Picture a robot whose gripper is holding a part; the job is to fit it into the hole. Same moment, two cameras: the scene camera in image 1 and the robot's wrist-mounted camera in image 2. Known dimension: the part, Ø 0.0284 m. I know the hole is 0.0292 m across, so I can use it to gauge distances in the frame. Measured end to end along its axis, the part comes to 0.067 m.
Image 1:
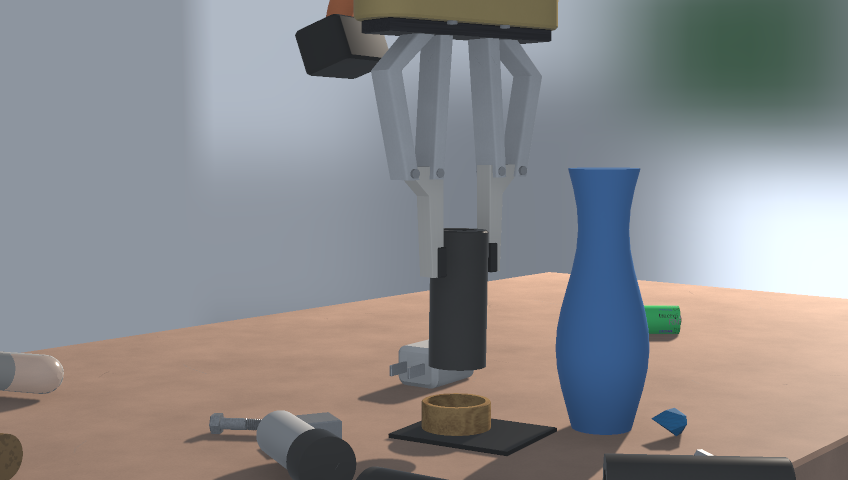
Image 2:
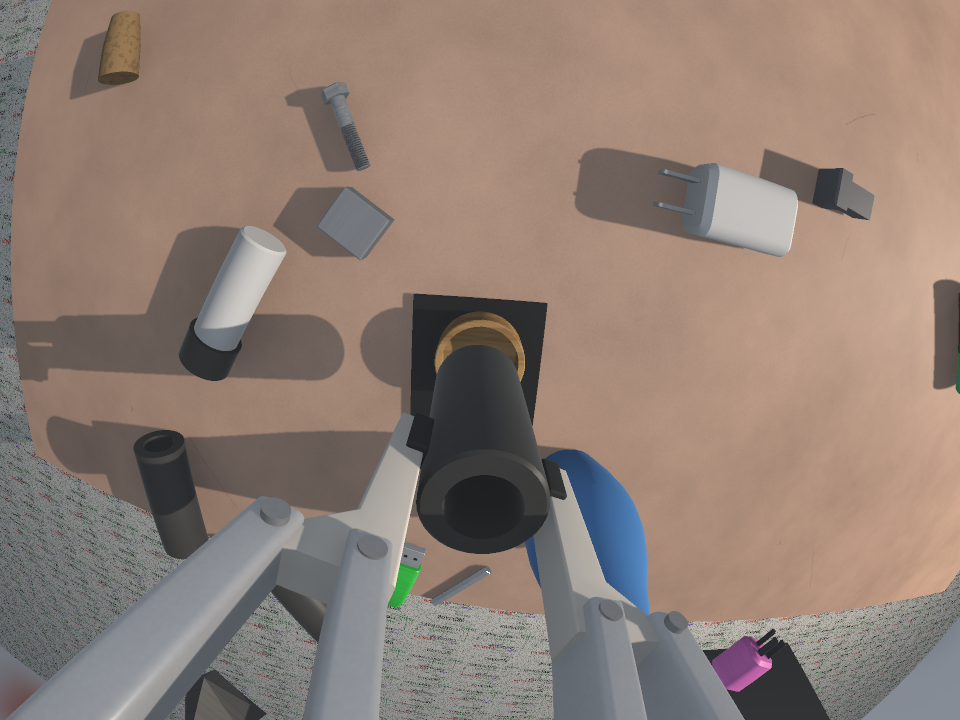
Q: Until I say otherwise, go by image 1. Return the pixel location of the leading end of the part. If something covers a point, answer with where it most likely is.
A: (457, 365)
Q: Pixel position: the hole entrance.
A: (456, 400)
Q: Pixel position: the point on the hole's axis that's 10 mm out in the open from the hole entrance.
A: (456, 380)
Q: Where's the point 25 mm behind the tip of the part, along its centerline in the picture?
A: (458, 315)
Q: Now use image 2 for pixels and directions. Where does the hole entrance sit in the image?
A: (479, 364)
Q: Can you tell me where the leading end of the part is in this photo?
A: (477, 384)
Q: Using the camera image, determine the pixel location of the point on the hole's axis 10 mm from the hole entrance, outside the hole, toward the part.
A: (479, 373)
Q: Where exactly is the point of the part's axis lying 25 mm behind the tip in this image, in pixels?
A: (479, 417)
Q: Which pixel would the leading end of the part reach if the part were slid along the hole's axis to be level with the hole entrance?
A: (477, 366)
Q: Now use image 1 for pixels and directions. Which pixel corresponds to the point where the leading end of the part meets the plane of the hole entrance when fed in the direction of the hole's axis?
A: (457, 401)
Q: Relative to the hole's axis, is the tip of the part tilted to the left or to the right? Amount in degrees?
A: left, 1.1°
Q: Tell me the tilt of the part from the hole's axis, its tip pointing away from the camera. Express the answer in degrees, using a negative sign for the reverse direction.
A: -1.0
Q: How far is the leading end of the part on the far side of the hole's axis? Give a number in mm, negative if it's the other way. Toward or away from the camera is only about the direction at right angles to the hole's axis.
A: -1.2
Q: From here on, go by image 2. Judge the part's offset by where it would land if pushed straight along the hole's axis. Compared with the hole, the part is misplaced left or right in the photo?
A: Left
